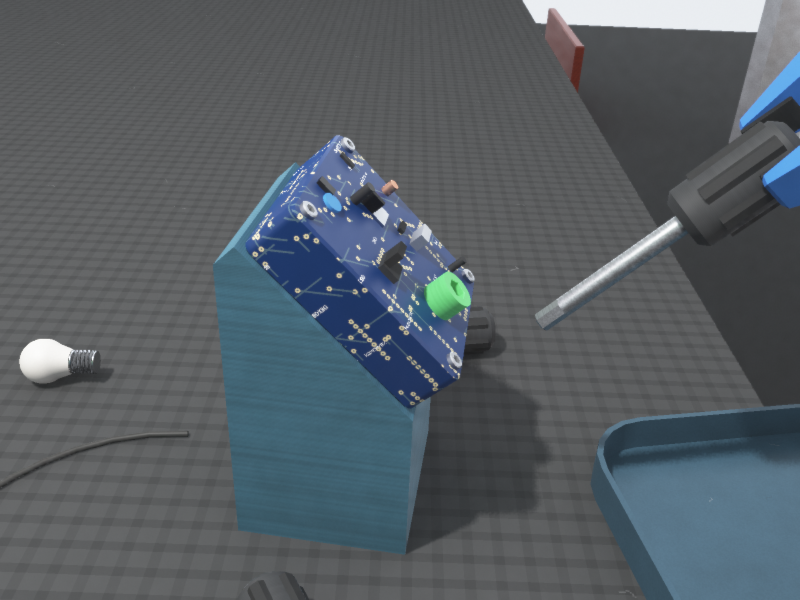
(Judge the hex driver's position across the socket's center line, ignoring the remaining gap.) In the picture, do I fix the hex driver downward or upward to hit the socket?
Fix it upward in the picture.
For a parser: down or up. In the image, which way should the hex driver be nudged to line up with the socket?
up
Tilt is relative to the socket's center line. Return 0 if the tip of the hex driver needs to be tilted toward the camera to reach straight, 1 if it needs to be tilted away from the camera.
1
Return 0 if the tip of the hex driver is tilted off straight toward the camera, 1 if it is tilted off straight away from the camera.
0
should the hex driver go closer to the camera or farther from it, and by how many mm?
closer to the camera, 13.1 mm
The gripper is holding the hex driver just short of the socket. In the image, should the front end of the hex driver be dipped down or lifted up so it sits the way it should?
up
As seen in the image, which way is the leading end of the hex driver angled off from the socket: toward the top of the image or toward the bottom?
bottom
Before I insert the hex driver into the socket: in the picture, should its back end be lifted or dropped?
Dropped
